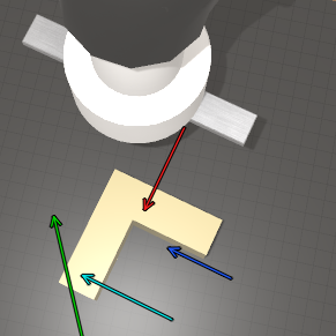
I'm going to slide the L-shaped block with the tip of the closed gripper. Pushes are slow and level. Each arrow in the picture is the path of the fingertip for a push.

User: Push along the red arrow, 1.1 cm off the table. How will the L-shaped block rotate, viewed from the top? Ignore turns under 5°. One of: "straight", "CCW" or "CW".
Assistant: straight
